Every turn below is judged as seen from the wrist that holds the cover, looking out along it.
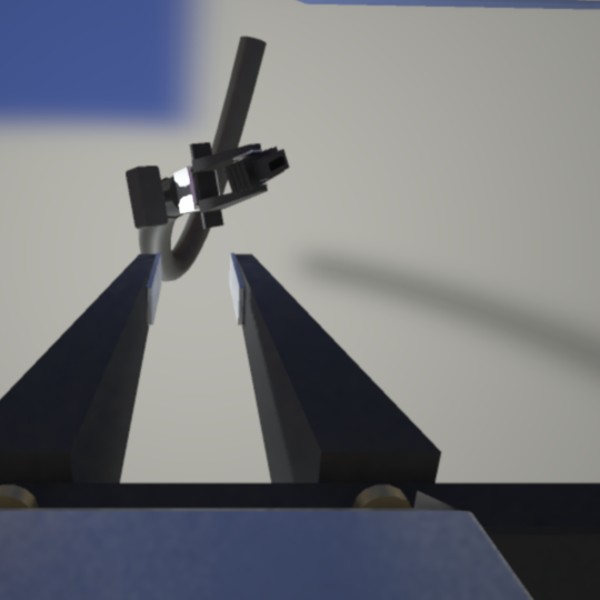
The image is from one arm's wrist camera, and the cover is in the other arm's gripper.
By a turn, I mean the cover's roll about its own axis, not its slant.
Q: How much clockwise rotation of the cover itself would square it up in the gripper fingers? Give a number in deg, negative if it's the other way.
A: -14.5
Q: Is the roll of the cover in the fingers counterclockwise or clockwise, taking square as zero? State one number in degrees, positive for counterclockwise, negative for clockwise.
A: -14.5
